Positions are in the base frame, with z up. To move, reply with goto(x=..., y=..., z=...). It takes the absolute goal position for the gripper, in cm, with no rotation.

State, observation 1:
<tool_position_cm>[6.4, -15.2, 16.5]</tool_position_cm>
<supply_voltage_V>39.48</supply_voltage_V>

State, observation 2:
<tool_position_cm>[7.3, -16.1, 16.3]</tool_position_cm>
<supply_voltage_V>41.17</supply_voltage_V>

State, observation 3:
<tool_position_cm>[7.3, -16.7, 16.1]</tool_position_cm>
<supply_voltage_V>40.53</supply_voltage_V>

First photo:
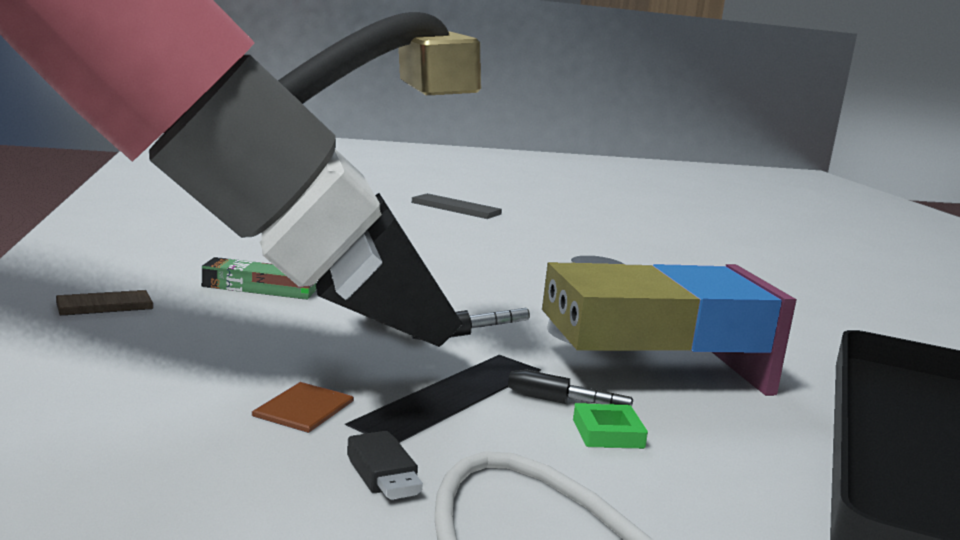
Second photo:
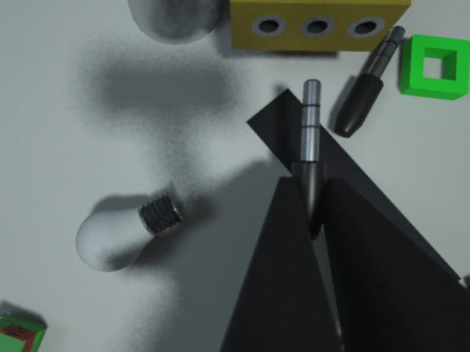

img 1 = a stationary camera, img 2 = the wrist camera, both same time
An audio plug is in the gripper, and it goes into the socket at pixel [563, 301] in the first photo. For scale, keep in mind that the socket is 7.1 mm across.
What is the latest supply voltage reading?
40.53 V
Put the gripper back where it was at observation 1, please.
goto(x=6.4, y=-15.2, z=16.5)
